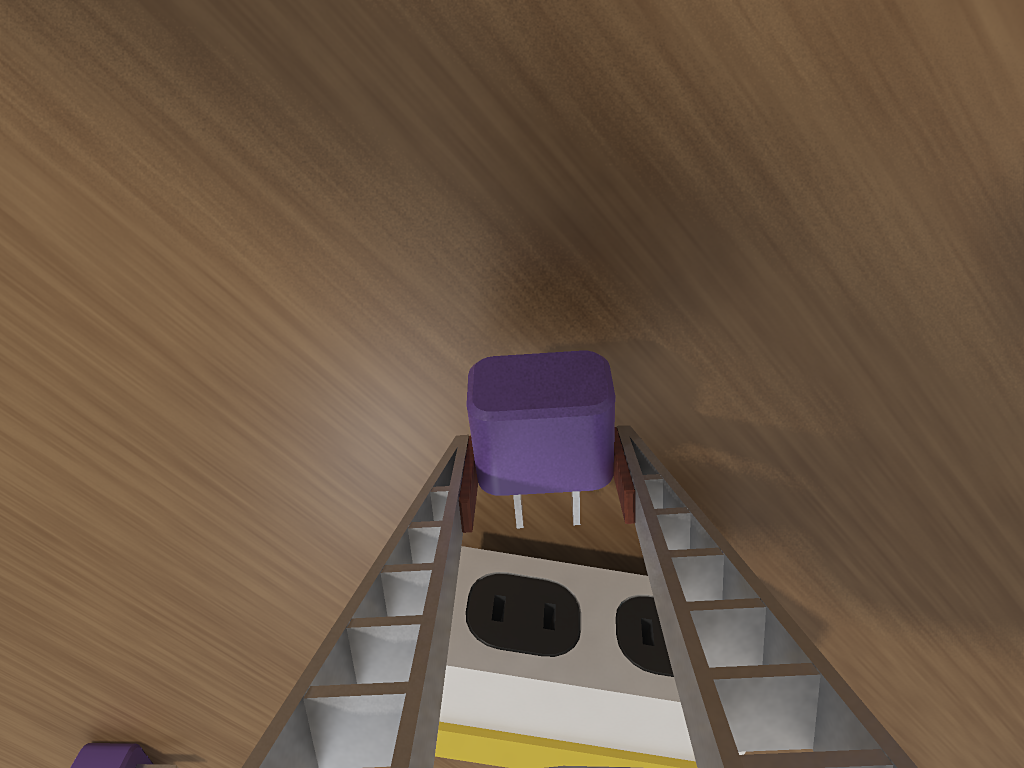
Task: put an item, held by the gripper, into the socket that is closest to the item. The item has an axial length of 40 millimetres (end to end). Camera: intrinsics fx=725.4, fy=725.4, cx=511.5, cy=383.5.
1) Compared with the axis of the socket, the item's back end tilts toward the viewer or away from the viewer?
Toward
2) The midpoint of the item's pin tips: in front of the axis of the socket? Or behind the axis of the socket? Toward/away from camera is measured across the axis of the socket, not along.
Behind
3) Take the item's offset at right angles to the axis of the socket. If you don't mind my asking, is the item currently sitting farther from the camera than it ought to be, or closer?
farther
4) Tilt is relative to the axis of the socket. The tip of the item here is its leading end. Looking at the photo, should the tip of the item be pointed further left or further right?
It should be pointed further left.
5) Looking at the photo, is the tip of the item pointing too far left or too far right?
It's pointing too far right.
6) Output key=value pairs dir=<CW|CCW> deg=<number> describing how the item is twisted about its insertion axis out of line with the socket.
dir=CCW deg=5
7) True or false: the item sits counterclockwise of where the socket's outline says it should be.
True.
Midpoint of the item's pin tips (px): [547, 516]
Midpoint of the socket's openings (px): [524, 612]
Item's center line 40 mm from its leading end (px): [539, 381]
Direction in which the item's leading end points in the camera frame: [0.07, 0.77, 0.64]
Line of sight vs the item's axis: 40 deg
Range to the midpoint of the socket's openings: 18.8 cm
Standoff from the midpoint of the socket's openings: 29.9 mm
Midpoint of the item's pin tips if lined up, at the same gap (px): [544, 528]
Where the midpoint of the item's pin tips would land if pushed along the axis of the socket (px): [527, 599]
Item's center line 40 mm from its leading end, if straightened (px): [582, 374]
